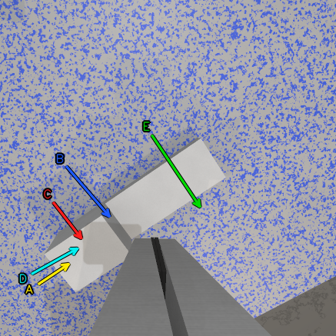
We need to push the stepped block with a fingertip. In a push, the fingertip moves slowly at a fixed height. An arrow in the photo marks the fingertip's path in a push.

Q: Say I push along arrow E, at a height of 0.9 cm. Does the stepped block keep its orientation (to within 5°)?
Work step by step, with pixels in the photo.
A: The push goes from (152, 135) to (199, 206).
In the photo, it goes mostly down.
The center of mass is at (117, 224).
The push's line passes right of the center of mass.
Pushing down, right of the center of mass, turns it clockwise.
Answer: No.
